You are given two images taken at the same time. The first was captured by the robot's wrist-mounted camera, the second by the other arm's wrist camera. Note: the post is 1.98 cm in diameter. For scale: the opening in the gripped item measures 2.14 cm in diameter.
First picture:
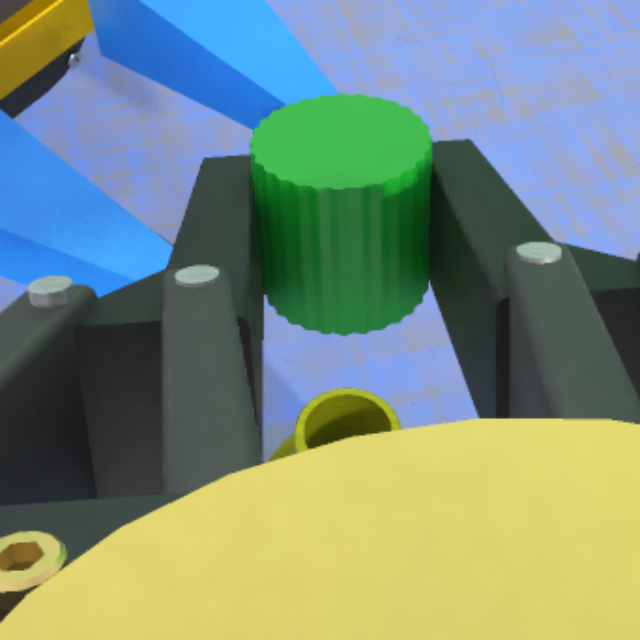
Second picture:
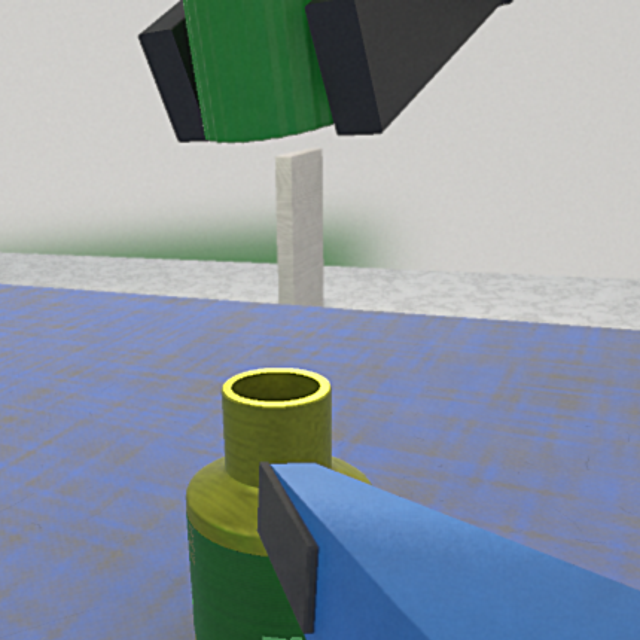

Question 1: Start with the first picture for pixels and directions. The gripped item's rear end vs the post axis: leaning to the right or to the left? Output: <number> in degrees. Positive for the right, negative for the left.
-0.7

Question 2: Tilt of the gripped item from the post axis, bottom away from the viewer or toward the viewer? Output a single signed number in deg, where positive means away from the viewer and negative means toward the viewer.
-10.3

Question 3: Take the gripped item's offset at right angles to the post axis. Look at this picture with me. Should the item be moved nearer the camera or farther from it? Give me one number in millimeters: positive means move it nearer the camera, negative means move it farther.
-3.2 mm

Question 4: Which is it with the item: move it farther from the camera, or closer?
Move it farther from the camera, 3.2 mm.

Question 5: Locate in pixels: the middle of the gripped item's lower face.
x=345, y=279

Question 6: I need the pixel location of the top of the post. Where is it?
x=347, y=431

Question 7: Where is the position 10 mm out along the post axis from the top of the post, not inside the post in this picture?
x=347, y=399

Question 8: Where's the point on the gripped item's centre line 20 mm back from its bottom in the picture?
x=341, y=168

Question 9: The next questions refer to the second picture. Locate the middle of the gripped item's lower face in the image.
x=279, y=122

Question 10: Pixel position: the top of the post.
x=275, y=386

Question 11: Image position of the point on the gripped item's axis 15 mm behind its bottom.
x=267, y=27

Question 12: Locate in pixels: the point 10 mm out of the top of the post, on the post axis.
x=274, y=333

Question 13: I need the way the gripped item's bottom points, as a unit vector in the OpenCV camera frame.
[0.21, 0.88, 0.42]

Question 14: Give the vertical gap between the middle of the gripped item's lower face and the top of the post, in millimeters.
45.9 mm

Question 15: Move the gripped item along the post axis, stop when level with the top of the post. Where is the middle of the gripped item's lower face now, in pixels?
x=285, y=380

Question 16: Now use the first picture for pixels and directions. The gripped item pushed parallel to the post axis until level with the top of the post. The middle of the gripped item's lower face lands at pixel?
x=348, y=446
